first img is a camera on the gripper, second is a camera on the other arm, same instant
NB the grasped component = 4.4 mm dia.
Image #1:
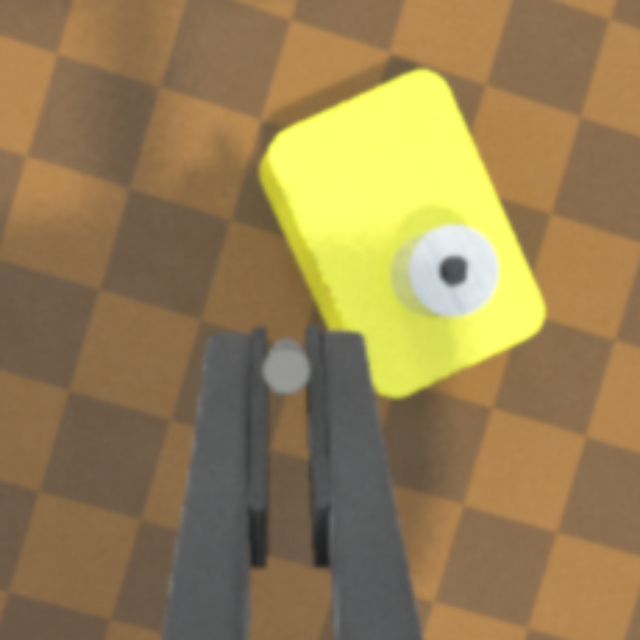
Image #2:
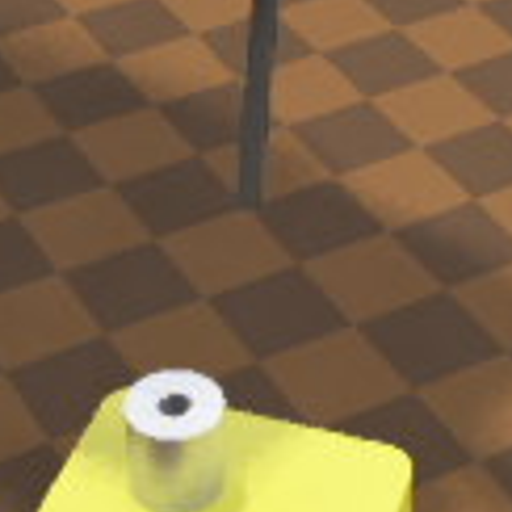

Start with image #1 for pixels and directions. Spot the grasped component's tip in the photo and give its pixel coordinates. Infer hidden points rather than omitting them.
(286, 352)
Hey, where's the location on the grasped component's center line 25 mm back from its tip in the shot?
(286, 357)
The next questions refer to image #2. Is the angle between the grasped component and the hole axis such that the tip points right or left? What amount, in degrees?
5° left
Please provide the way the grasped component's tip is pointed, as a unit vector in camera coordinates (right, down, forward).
[-0.09, 0.89, 0.44]
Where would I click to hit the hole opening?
(174, 404)
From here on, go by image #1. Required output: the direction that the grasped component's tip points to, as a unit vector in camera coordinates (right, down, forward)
[0.01, -0.03, 1.00]
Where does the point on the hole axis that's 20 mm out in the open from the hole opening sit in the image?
(488, 265)
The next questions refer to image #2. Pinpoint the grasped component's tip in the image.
(248, 202)
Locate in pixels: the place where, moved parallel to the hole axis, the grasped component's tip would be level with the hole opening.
(248, 275)
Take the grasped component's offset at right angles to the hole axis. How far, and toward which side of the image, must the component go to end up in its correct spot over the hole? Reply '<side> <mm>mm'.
left 12mm
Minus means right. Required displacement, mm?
12 mm
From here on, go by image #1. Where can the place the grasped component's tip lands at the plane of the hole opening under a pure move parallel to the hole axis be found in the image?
(276, 349)
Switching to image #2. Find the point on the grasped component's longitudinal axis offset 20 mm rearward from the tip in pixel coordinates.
(257, 97)
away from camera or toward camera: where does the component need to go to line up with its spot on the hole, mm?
toward camera, 31 mm
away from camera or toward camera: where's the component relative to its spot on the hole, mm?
away from camera, 31 mm
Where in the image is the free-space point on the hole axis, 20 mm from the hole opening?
(170, 303)
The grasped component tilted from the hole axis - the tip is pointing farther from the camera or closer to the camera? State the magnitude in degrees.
4° closer
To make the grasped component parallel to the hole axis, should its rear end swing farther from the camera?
no
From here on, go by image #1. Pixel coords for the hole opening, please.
(454, 270)
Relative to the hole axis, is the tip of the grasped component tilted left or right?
right
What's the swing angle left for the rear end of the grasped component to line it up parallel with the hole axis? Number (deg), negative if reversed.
-6
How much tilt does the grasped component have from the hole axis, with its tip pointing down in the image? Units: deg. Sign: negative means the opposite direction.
0
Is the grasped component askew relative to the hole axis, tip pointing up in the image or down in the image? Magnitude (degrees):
0°
